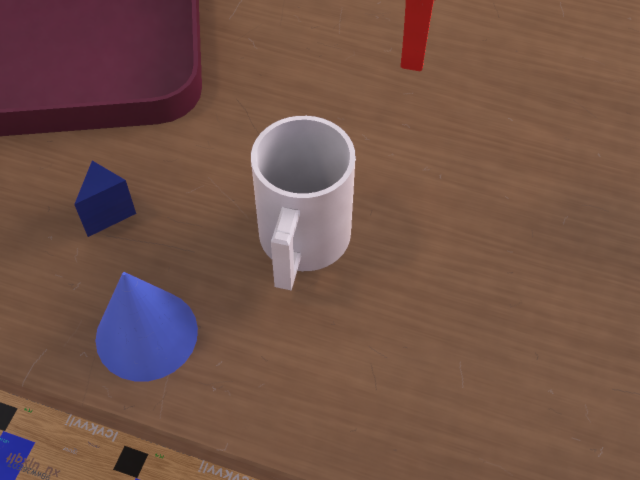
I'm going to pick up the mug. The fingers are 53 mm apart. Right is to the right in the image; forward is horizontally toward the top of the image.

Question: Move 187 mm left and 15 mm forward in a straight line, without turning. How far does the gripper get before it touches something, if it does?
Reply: All the way
